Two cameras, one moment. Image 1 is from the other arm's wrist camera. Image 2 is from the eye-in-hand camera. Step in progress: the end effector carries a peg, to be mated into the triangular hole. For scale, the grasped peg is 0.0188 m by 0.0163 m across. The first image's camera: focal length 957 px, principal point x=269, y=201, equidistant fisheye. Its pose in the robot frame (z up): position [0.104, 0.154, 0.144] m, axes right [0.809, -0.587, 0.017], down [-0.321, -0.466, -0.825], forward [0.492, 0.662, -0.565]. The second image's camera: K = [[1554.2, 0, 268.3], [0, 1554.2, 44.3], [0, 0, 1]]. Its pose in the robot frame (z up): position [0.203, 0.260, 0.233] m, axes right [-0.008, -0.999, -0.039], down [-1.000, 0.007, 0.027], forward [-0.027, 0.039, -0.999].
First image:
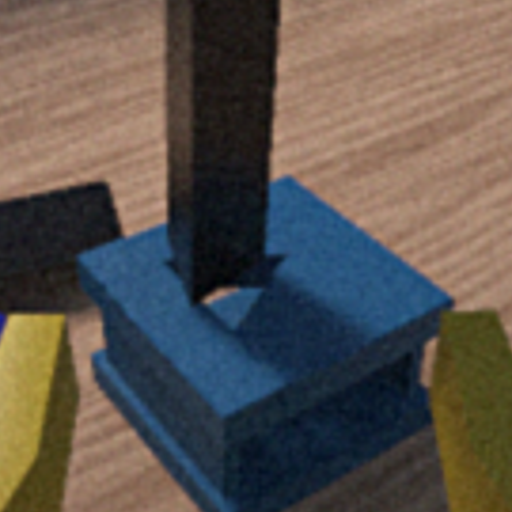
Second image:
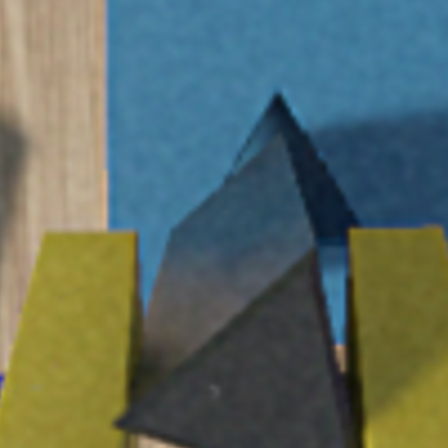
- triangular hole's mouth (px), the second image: x=279, y=193
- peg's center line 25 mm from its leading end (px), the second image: x=256, y=241
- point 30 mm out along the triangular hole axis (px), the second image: x=270, y=227
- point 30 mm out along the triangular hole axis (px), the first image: x=226, y=137
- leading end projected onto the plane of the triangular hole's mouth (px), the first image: x=208, y=274
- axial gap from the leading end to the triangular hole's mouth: 0.5 mm
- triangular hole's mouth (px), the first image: x=228, y=279

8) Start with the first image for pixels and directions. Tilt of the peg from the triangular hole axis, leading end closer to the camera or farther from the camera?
farther

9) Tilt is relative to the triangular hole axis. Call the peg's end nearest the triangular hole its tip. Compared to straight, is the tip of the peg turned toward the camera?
No
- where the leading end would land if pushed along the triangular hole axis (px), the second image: x=254, y=211

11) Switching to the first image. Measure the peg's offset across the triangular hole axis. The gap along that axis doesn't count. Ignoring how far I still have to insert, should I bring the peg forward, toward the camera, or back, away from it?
I should bring it forward.

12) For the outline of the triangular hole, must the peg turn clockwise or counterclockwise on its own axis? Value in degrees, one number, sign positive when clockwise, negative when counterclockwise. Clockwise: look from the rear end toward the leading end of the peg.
-19

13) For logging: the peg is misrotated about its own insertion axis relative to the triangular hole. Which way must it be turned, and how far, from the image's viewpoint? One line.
counterclockwise 19 degrees
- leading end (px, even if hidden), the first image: x=207, y=272
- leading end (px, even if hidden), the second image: x=254, y=211

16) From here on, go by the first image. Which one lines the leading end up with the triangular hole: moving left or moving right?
right

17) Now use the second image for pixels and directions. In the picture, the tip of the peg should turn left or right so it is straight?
right

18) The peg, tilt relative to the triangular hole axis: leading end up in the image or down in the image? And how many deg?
0°
